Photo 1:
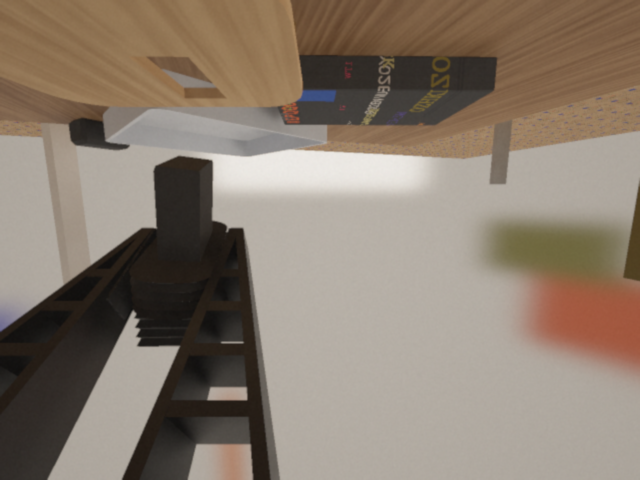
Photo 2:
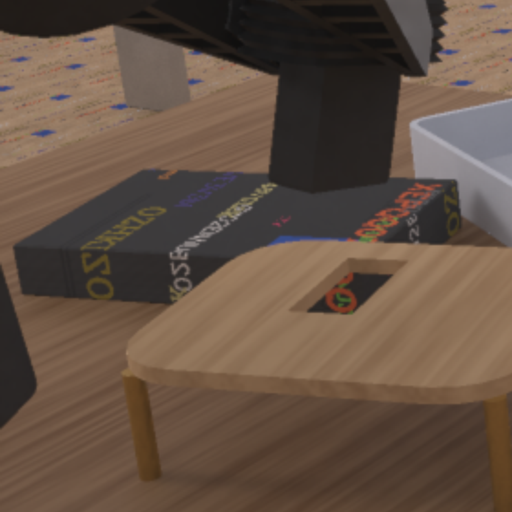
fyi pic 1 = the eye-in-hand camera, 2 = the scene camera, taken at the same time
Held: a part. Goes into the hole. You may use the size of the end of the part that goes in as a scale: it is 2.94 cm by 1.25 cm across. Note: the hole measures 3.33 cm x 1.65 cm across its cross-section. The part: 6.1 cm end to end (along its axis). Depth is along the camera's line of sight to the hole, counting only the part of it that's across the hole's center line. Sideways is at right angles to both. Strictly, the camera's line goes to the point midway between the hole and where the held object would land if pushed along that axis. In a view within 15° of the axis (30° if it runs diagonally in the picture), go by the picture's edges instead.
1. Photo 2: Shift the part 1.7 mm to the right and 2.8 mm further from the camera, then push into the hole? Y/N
No. Tilt the part's tail end 13° to the left and 7° nearer to the camera, pivoting on its tip. Twist it 13° anticlockwise, as seen from its tail end. Then make that move, and guide it straight in.
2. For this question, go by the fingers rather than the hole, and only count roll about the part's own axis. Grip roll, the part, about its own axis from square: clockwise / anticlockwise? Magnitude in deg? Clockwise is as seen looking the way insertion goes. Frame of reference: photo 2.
clockwise, 12°
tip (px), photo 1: (187, 162)
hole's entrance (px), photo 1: (186, 81)
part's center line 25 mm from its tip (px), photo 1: (188, 231)
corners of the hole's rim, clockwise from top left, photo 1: (128, 56), (187, 56), (226, 98), (184, 98)
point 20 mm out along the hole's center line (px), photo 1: (190, 143)
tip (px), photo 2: (329, 183)
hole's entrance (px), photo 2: (349, 285)
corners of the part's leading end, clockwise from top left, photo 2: (270, 183), (346, 173), (386, 183), (312, 193)
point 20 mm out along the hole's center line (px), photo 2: (339, 205)
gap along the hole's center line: 26.7 mm
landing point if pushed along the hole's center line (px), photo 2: (343, 290)
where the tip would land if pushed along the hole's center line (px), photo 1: (182, 77)
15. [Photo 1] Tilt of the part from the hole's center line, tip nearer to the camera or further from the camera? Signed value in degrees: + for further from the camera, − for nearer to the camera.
-15
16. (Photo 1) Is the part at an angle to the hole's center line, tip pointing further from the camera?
no
